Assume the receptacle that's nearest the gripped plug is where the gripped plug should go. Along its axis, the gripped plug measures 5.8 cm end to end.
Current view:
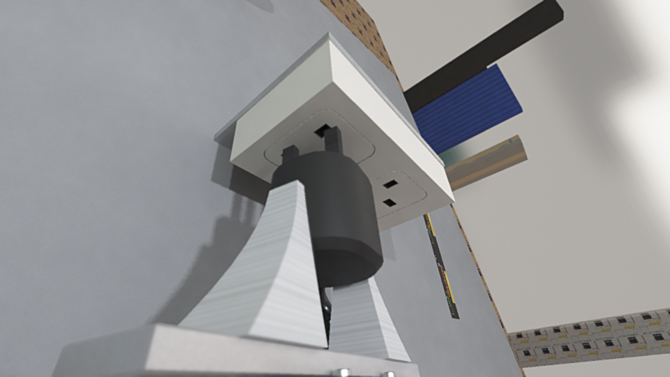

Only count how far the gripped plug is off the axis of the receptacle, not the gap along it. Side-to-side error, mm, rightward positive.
1 mm
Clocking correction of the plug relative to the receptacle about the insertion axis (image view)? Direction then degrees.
CCW 12 deg
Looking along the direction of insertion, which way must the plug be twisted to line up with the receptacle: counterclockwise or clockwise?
counterclockwise
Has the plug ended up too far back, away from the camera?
No
